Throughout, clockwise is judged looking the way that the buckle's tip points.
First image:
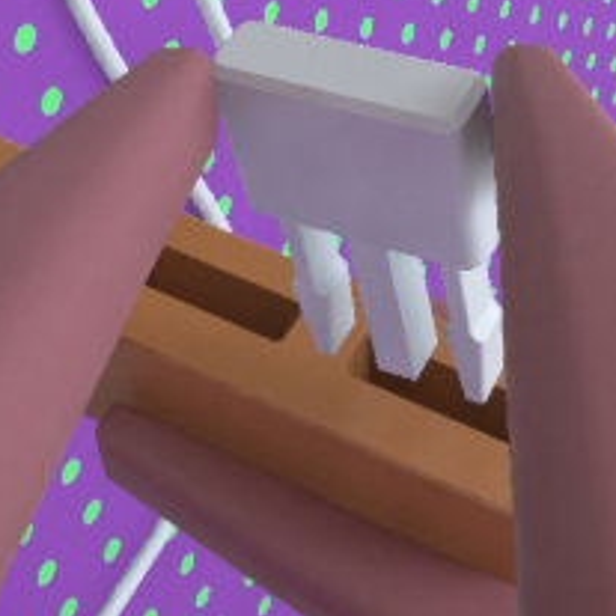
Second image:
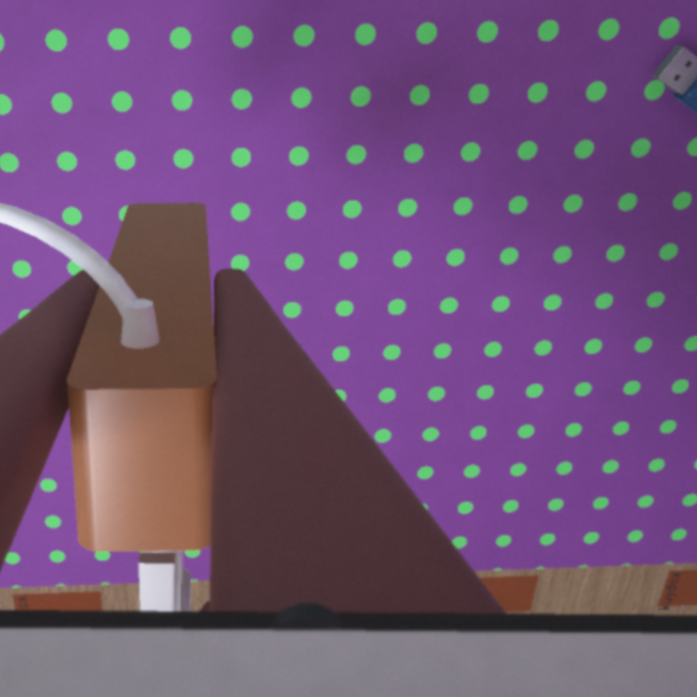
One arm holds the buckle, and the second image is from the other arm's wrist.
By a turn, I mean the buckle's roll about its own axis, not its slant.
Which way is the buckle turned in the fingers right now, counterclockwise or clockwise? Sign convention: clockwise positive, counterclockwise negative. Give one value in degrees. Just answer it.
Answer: +25
